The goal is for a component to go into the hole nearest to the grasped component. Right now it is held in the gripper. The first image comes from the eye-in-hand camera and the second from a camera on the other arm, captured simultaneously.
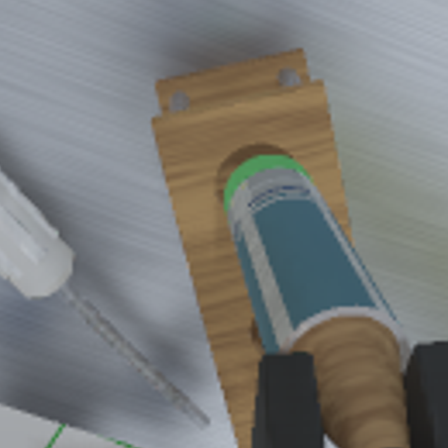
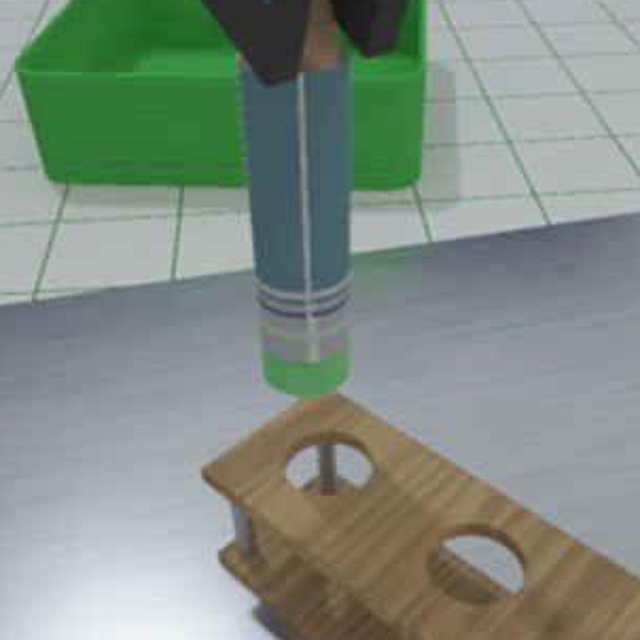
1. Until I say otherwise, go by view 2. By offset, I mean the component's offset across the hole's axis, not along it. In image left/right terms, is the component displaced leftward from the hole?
Yes
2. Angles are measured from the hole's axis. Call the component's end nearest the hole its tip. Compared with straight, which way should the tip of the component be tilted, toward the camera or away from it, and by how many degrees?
Away from the camera, 4°
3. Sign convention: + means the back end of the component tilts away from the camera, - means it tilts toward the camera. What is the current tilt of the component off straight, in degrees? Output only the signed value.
+4
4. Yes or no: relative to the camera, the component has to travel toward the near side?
Yes
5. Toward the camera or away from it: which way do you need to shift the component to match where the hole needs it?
Toward
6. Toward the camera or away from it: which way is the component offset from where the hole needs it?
Away
